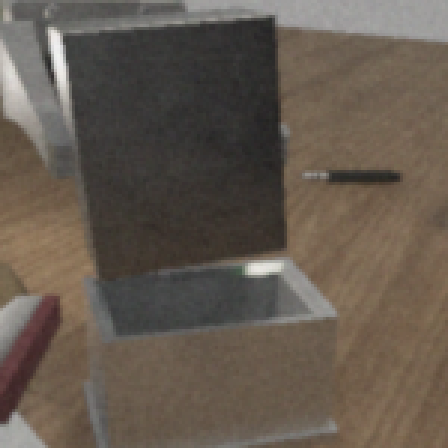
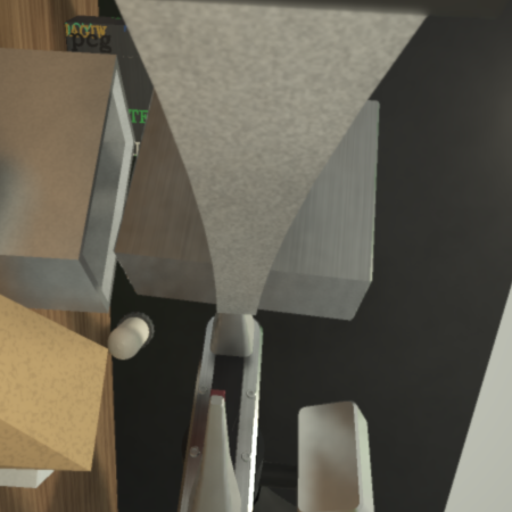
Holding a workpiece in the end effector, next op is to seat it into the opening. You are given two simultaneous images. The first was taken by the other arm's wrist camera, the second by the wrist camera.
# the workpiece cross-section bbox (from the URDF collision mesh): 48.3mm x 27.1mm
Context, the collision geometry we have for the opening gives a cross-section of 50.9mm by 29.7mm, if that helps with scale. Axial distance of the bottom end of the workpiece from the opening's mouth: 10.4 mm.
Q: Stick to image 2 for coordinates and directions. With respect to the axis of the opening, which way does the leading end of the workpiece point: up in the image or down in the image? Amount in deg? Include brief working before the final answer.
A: Leading end at [144, 190]
50 mm back along its center line: [337, 209]
If it were straight, that would be at [335, 202]
The difference has a component of 7.6 px down in the image
At about 3.91 px/mm, that's 7.6 / 3.91 = 1.9 mm
Its rear end leans asin(1.9 / 50) = 2° that way, so its leading end points up in the image
Final answer: 2° up
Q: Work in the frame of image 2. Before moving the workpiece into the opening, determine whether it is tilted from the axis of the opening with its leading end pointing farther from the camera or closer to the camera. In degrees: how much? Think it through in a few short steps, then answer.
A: Leading end at [144, 190]
50 mm back along its center line: [337, 209]
If it were straight, that would be at [335, 202]
The difference has a component of 3.2 px closer to the camera
At about 0.68 px/mm, that's 3.2 / 0.68 = 4.7 mm
Its rear end leans asin(4.7 / 50) = 5° that way, so its leading end points farther from the camera
Final answer: 5° farther
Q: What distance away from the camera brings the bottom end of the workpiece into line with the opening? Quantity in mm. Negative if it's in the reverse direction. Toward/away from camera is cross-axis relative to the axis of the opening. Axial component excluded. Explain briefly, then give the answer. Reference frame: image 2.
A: Image 2: leading end at [144, 190], opening at [112, 188]
Image 1: leading end at [184, 249], opening at [206, 295]
Let g be the gap along the axis, d the offset away from image 2's camera, and s the offset downward in image 2
s ≈ -0.1 mm
In image 2 it looks 8.4 mm out along the axis: 0.98 g + 0.21 d = 8.4
In image 1 it looks -5.9 mm across the axis (right is positive): 0.7 d - 0.71 s = -5.9
Solving: g = 10.4 mm, d = -8.5 mm
Final answer: +8.5
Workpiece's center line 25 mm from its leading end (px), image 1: [173, 155]
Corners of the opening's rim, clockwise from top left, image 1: [100, 282], [278, 265], [316, 309], [118, 332]
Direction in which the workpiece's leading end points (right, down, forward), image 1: [0.06, 0.90, 0.43]
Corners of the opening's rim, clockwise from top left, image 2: [116, 79], [131, 143], [108, 293], [85, 249]
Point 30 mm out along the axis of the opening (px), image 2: [220, 195]
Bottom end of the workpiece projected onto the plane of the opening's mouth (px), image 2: [105, 187]
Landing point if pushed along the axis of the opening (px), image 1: [184, 285]
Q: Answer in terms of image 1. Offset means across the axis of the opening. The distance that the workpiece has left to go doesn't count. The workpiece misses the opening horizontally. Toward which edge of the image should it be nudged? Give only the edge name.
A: right
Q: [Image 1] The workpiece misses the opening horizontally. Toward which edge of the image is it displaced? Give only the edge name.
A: left
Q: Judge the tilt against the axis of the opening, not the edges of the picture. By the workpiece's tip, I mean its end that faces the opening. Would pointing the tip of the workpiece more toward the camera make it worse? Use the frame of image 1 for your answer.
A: Yes
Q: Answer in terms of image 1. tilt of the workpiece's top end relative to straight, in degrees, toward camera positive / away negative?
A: -2°
